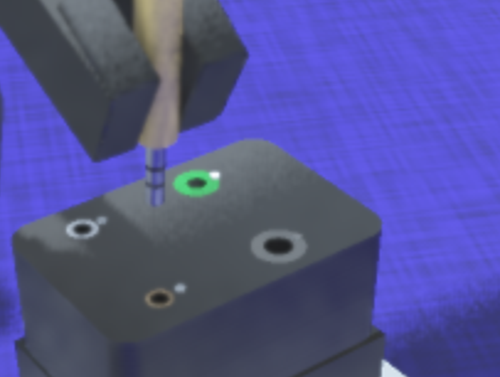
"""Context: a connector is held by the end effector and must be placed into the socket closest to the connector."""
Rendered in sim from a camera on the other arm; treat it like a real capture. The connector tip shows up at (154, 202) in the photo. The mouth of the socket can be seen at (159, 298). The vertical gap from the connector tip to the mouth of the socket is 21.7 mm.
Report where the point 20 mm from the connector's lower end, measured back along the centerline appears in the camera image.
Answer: (156, 105)
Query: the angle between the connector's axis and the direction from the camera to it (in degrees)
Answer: 53
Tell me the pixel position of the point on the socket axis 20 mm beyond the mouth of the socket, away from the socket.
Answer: (155, 210)
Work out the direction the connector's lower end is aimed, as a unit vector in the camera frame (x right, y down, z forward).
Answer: [-0.03, 0.70, 0.72]
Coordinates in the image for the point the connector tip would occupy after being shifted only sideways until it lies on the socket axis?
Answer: (155, 202)
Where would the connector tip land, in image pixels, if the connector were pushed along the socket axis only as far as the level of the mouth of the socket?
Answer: (159, 298)
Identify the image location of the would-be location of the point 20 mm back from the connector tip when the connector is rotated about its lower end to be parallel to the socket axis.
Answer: (149, 101)
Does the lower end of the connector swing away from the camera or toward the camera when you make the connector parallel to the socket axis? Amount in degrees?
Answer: 4° toward
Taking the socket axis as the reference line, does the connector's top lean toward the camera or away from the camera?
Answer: toward
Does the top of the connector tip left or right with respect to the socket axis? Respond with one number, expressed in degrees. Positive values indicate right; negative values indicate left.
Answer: 3
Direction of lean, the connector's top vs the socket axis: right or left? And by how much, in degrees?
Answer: 3° right
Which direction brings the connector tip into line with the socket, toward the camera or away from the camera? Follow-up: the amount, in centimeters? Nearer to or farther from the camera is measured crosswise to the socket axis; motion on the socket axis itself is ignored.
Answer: 0.00 cm
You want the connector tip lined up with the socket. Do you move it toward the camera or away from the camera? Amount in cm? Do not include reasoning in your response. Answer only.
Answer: 0.00 cm
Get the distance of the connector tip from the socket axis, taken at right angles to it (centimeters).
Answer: 0.00
